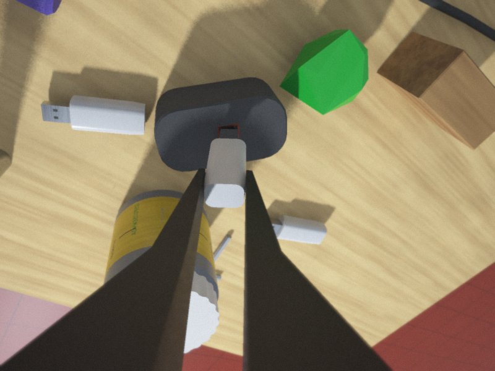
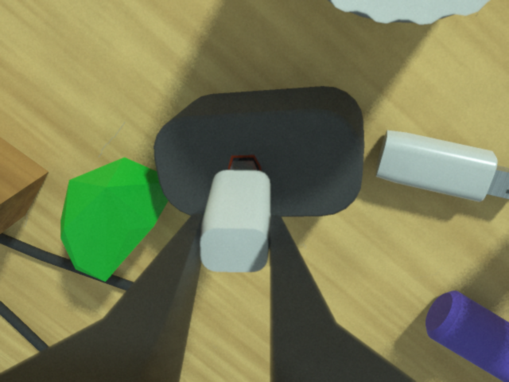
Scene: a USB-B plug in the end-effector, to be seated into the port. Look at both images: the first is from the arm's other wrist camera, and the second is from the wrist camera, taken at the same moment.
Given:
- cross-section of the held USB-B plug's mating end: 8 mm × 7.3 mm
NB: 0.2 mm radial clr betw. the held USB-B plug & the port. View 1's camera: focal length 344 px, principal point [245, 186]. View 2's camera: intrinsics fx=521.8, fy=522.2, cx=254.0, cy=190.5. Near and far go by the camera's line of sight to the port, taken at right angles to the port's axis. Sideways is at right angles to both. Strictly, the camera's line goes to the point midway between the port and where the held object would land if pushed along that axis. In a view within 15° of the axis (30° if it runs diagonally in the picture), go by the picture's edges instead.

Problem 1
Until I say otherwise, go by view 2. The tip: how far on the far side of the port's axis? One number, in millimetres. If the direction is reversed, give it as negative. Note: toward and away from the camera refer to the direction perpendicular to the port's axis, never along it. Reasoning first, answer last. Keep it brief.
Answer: View 2: tip at [243, 172], port at [244, 170]
View 1: tip at [229, 136], port at [229, 134]
Let g be the gap along the axis, d the offset away from view 2's camera, and s the offset to the right in view 2
s ≈ 0.1 mm
In view 2 it looks 0.9 mm out along the axis: 0.44 g + 0.9 d = 0.9
In view 1 it looks 0.8 mm out along the axis: 0.46 g - 0.62 d - 0.63 s = 0.8
Solving: g = 1.9 mm, d = 0.0 mm
Answer: 0.0

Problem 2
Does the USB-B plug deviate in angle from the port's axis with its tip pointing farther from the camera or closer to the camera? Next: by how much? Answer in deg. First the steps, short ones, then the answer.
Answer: Tip at [243, 172]
30 mm back along its center line: [237, 220]
If it were straight, that would be at [214, 221]
The difference has a component of 12.5 px closer to the camera
At about 3.67 px/mm, that's 12.5 / 3.67 = 3.4 mm
Its back end leans asin(3.4 / 30) = 7° that way, so its tip points farther from the camera
Answer: 7° farther

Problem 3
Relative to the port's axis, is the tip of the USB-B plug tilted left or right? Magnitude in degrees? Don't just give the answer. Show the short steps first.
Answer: Tip at [243, 172]
30 mm back along its center line: [237, 220]
If it were straight, that would be at [214, 221]
The difference has a component of 19.5 px right
At about 4.31 px/mm, that's 19.5 / 4.31 = 4.5 mm
Its back end leans asin(4.5 / 30) = 9° that way, so its tip points left
Answer: 9° left

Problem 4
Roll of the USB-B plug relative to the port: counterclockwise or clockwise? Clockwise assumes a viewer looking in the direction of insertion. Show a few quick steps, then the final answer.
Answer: Across its tip, its midline runs from [229, 172] to [257, 173]
Matched to the port, that would run from [229, 174] to [257, 171]
So it's rolled about 7° clockwise
Answer: clockwise

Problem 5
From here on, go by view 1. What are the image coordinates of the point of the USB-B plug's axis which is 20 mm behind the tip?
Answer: [227, 159]

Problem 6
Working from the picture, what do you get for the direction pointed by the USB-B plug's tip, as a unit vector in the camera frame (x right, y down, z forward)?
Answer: [0.01, -0.59, 0.81]

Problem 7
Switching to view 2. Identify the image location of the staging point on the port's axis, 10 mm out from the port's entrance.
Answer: [236, 183]

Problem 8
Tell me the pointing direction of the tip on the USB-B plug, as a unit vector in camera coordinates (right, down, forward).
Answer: [0.02, -0.40, 0.92]

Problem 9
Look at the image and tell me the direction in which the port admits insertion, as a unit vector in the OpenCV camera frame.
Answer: [0.21, -0.41, 0.89]

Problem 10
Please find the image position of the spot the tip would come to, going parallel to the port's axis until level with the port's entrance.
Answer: [245, 170]

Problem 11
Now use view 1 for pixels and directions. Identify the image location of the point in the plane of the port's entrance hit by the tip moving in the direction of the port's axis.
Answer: [228, 134]
